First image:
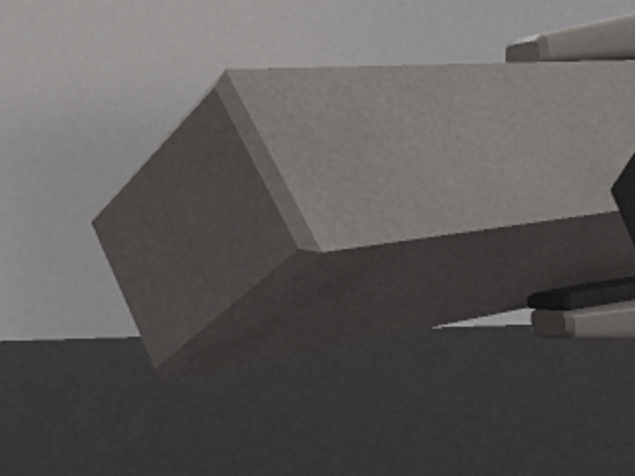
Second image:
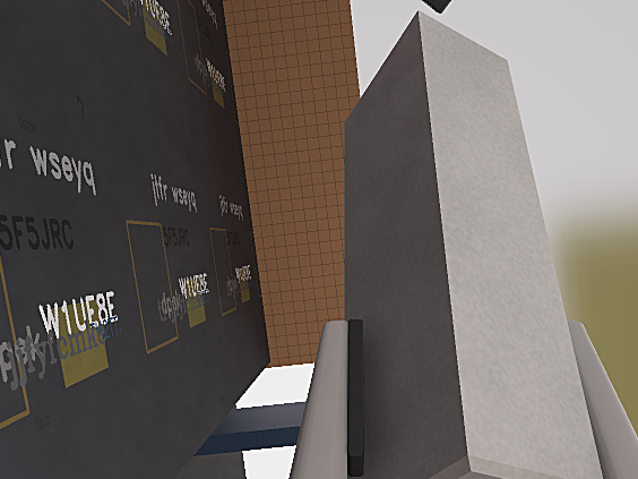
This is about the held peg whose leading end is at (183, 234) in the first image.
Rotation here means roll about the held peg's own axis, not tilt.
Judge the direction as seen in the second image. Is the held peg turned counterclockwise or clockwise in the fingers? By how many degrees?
clockwise, 29°
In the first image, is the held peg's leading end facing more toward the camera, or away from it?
toward
